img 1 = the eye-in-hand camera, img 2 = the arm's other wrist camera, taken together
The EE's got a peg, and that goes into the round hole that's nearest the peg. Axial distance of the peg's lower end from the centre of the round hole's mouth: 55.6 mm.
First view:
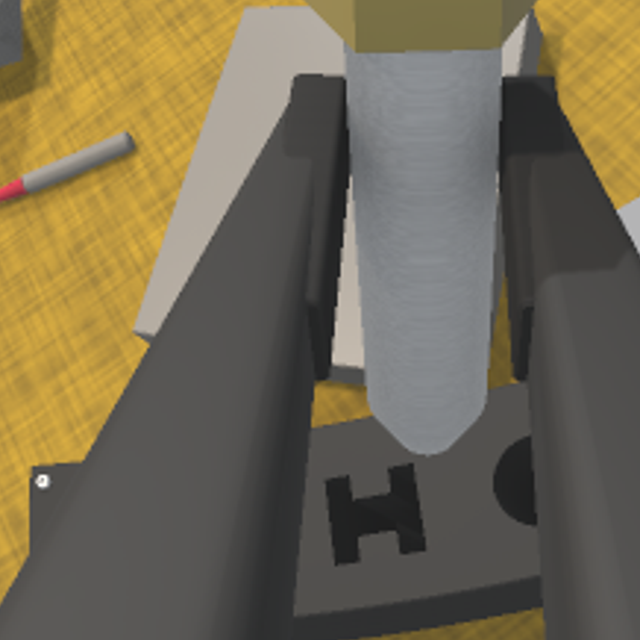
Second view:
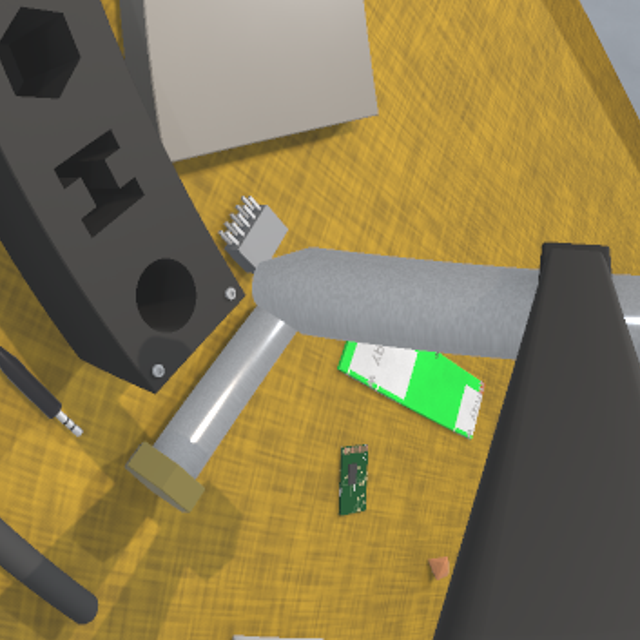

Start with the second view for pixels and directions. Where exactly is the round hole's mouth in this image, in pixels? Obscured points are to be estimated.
(166,295)
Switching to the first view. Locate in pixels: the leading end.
(427,431)
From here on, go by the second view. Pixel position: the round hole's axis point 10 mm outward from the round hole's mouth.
(183,299)
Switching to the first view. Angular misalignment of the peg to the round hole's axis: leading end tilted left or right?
left
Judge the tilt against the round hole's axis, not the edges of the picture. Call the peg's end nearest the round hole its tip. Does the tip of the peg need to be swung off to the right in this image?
Yes.
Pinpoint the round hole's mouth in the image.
(542,479)
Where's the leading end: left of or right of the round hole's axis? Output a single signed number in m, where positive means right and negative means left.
-0.011
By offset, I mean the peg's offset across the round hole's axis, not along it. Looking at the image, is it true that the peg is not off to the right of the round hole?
Yes
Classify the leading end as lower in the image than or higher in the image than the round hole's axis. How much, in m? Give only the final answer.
0.001 m lower
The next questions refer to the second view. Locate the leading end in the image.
(261,283)
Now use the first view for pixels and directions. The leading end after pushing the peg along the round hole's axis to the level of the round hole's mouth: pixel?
(497,486)
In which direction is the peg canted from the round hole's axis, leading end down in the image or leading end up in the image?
down
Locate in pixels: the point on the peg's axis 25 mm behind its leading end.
(426,352)
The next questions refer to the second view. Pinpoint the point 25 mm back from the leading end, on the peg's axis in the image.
(356,297)
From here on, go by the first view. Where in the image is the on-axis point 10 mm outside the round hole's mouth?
(533,470)
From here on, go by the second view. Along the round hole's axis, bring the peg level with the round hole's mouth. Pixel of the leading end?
(151,267)
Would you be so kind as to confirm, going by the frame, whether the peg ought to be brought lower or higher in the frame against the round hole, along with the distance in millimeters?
Lower, 8 mm
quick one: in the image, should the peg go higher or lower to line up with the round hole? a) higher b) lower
b
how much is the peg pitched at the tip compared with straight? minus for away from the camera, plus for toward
+25°
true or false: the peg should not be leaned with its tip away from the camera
false
